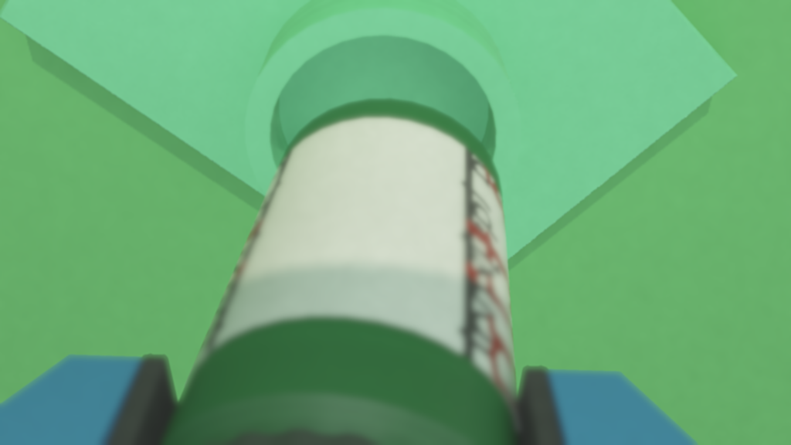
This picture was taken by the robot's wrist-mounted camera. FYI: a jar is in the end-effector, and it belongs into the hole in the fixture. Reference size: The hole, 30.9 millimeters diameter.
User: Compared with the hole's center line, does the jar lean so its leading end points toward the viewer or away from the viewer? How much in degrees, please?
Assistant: 1 deg toward
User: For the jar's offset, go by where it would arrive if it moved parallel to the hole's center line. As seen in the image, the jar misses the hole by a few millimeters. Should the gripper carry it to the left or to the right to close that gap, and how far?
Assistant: To the left, 0.9 mm
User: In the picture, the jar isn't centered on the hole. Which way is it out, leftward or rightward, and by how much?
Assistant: Rightward, 0.9 mm
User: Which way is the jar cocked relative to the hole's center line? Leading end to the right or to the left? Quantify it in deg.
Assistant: 5 deg right
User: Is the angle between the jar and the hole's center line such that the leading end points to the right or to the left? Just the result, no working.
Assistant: right
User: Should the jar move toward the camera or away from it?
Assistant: away
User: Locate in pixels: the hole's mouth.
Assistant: (383, 145)
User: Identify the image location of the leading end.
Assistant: (389, 191)
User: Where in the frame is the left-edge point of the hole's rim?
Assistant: (270, 143)
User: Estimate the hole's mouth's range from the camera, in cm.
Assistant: 9.4 cm
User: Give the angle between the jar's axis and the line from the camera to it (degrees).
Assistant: 34
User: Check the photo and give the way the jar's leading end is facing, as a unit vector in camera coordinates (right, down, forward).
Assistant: [0.09, -0.59, 0.80]
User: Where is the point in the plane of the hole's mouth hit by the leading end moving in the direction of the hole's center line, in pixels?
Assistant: (390, 132)
